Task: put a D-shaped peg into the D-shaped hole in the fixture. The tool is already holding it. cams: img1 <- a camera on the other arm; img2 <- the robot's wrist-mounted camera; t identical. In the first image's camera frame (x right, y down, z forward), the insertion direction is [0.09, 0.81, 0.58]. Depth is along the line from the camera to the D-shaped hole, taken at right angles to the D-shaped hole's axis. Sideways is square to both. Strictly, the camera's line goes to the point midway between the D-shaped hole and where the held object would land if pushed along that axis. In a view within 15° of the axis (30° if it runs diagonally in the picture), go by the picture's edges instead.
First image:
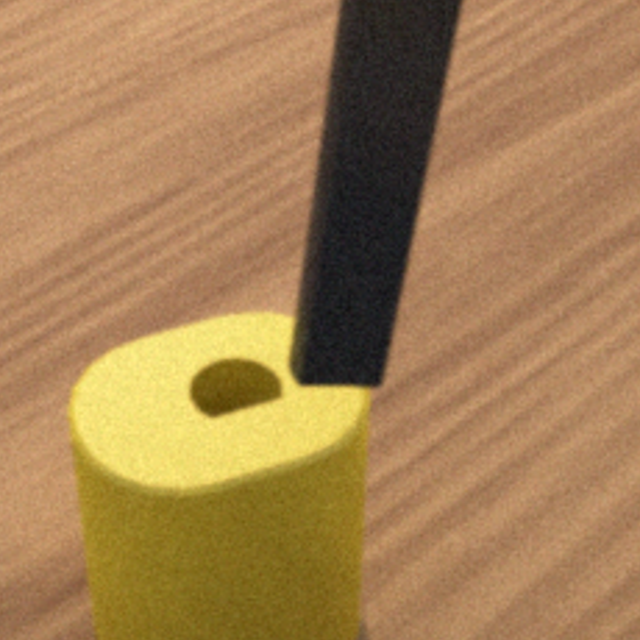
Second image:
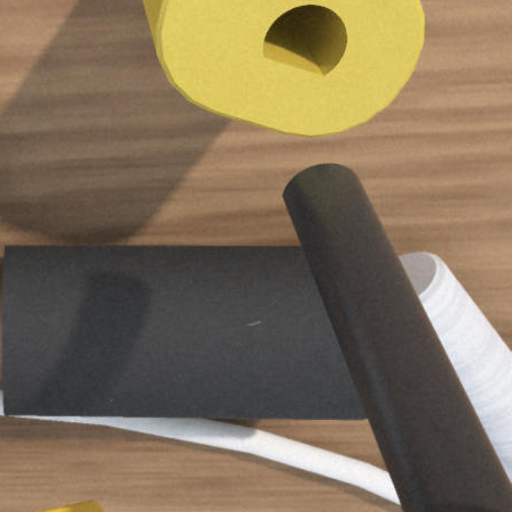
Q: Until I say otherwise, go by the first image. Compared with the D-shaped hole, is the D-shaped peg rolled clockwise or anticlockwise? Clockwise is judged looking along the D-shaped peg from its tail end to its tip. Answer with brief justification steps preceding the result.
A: Across its tip, its midline runs from [288, 365] to [385, 367]
Matched to the D-shaped hole, that would run from [292, 377] to [380, 356]
So it's rolled about 18° clockwise
Final answer: Clockwise

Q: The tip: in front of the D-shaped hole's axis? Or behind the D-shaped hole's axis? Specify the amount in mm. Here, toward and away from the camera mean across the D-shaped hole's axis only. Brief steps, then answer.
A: The first image: tip at [336, 366], D-shaped hole at [235, 389]
The second image: tip at [321, 196], D-shaped hole at [304, 44]
Let g be the gap along the axis, d the offset away from the first image's camera, and s the offset to the right in the first image
s ≈ 10.9 mm
In the first image it looks 2.3 mm out along the axis: 0.72 g + 0.7 d - 0.03 s = 2.3
In the second image it looks -7.8 mm across the axis (right is positive): 0.98 d + 0.22 s = -7.8
Solving: g = 13.8 mm, d = -10.4 mm
Final answer: 10.4 mm in front

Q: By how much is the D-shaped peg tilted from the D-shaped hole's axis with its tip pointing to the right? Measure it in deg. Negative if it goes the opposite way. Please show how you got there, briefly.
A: Tip at [336, 366]
30 mm back along its center line: [376, 138]
If it were straight, that would be at [343, 125]
The difference has a component of 32.8 px to the right
At about 11.22 px/mm, that's 32.8 / 11.22 = 2.9 mm
Its tail end leans asin(2.9 / 30) = 6° that way, so its tip points to the left
Final answer: -6

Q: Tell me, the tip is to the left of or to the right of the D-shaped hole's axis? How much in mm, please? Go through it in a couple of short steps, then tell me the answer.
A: Tip at [336, 366], D-shaped hole at [235, 389]
Gap along the axis ≈ 13.9 mm
Pushed straight in, it lands at [334, 460]
Its miss has a component of 98.1 px to the right
Scale that way ≈ 8.99 px/mm
Offset = 98.1 / 8.99 = 10.9 mm
Final answer: 10.9 mm right

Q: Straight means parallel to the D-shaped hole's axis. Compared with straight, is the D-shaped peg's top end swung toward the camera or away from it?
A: The top end is swung toward the camera.

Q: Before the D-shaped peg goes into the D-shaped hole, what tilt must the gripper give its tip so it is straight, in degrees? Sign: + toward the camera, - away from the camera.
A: +3°

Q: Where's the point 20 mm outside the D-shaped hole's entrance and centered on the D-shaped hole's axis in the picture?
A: [232, 255]

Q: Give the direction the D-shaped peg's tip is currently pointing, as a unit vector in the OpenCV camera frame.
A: [0.00, 0.77, 0.63]

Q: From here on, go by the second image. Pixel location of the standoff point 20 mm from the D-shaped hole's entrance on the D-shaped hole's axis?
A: [343, 106]

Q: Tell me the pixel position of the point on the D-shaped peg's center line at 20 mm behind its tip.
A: [366, 298]

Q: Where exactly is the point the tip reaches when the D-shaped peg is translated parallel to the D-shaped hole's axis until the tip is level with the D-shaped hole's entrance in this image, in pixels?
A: [298, 147]

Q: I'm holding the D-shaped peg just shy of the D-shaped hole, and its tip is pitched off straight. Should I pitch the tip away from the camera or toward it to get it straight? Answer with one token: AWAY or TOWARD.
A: AWAY

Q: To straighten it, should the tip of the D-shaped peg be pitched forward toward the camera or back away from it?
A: The tip should be pitched back away from the camera.
